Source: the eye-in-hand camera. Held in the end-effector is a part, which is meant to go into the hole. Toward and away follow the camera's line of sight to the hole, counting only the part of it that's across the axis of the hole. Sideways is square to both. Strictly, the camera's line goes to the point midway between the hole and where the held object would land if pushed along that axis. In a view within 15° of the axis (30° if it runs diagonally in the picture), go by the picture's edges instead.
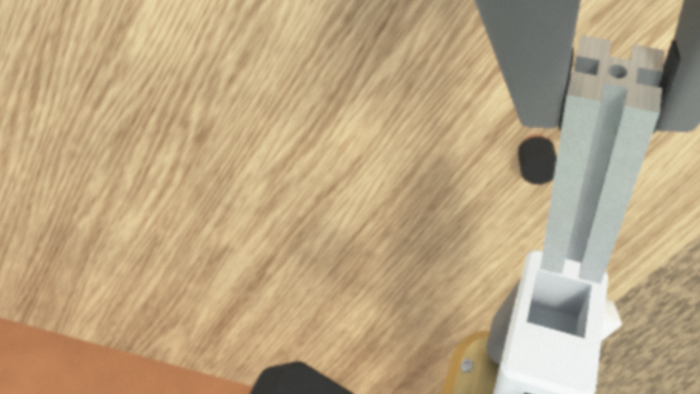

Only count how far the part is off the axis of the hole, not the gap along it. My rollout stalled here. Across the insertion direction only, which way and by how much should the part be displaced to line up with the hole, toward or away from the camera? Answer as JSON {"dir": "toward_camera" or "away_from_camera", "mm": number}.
{"dir": "toward_camera", "mm": 4}
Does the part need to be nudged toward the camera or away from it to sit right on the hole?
Toward it
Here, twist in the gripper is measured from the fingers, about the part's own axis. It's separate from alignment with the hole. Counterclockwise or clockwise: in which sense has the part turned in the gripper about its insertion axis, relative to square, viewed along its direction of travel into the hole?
Clockwise
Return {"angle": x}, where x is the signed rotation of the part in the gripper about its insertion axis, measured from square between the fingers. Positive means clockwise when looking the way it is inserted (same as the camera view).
{"angle": 13}
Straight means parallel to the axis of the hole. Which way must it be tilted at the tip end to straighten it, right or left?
left
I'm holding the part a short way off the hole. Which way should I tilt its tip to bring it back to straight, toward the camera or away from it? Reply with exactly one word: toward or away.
toward
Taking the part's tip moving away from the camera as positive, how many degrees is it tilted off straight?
6°
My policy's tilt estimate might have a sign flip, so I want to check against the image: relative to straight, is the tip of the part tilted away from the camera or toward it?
The tip is tilted away from the camera.
